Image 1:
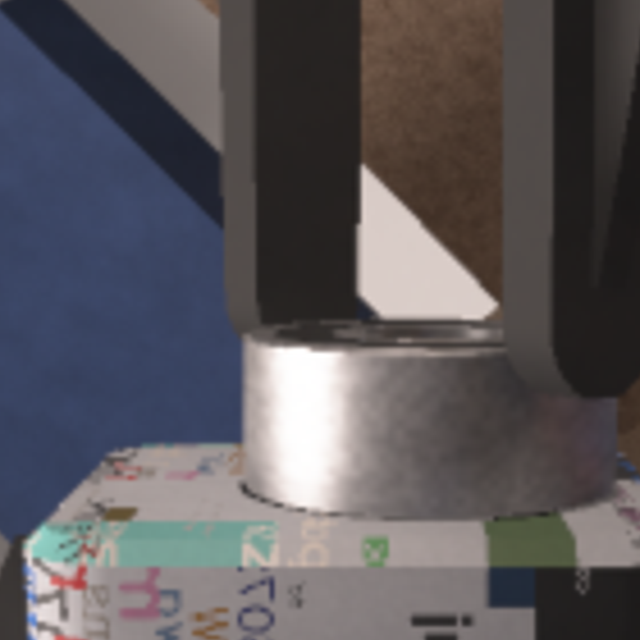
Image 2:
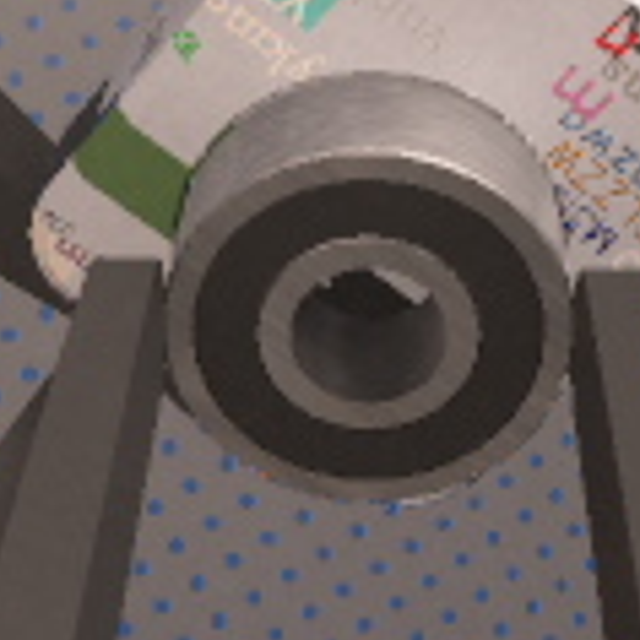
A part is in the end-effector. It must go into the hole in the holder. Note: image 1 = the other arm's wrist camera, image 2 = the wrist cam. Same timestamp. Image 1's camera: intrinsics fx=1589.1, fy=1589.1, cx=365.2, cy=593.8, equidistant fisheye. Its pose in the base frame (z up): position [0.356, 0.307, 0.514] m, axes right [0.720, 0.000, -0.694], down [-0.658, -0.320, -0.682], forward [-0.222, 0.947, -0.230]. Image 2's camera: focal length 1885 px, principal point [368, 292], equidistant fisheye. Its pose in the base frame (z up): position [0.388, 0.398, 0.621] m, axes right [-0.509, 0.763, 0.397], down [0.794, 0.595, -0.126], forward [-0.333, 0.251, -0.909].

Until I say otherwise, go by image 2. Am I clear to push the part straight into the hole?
Yes. It's lined up and straight, so guide it straight in.
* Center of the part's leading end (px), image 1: [430, 480]
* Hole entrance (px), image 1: [430, 482]
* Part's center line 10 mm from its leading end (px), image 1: [431, 359]
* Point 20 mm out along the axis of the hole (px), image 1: [431, 238]
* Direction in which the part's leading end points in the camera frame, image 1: [0.00, 0.97, 0.25]
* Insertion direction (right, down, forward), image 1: [0.00, 0.97, 0.25]
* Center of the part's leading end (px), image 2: [370, 256]
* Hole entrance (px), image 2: [370, 255]
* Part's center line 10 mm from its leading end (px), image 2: [368, 321]
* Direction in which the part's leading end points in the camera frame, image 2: [0.01, -0.50, 0.86]
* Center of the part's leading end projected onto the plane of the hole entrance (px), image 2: [370, 255]
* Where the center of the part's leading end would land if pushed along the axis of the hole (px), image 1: [430, 482]
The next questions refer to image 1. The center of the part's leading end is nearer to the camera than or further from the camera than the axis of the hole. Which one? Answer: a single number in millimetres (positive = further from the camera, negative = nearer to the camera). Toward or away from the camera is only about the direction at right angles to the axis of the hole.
0.0
